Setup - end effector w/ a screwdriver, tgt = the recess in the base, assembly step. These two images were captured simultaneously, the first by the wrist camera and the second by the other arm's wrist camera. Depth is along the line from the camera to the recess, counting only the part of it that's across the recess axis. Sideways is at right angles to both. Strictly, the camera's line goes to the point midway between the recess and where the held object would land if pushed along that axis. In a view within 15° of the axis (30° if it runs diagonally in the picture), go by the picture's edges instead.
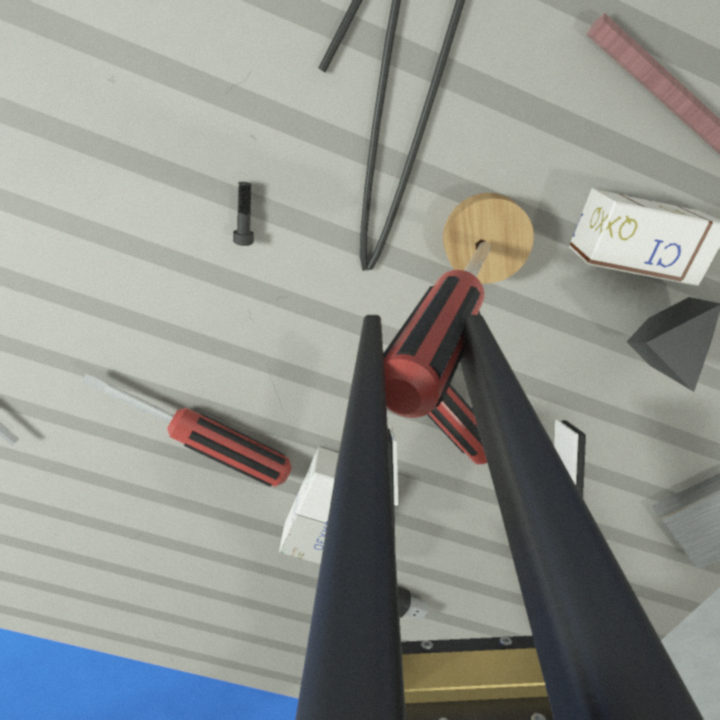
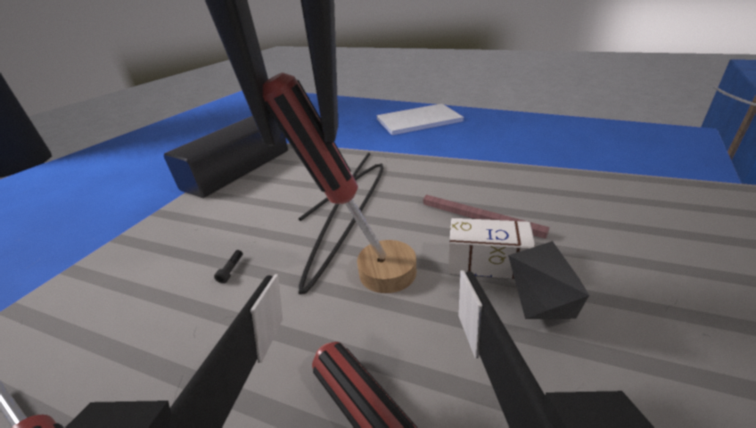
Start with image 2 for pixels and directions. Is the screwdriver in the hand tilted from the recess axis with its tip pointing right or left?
Right
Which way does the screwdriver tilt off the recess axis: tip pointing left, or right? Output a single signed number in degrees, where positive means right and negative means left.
20.1
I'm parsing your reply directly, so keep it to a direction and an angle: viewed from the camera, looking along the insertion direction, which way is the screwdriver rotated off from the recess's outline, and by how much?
clockwise 10.7°
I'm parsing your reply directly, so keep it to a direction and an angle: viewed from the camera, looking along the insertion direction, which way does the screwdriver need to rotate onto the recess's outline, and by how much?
counterclockwise 10.7°
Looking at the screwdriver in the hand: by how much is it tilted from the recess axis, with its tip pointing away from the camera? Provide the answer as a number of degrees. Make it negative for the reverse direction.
0.7
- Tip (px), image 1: [485, 246]
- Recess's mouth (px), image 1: [481, 245]
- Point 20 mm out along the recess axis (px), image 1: [491, 263]
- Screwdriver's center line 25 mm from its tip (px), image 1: [471, 271]
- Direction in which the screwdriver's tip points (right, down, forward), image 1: [0.37, -0.49, 0.79]
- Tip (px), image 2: [383, 256]
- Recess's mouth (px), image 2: [381, 259]
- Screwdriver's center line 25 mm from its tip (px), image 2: [361, 222]
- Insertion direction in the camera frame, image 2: [0.08, 0.82, 0.57]
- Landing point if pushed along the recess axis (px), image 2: [383, 259]
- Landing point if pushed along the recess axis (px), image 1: [484, 245]
